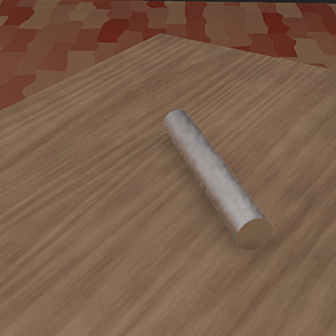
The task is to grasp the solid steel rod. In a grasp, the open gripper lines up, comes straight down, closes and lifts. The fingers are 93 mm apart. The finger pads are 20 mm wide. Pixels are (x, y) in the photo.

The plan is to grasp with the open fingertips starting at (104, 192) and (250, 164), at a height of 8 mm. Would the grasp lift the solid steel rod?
Yes.
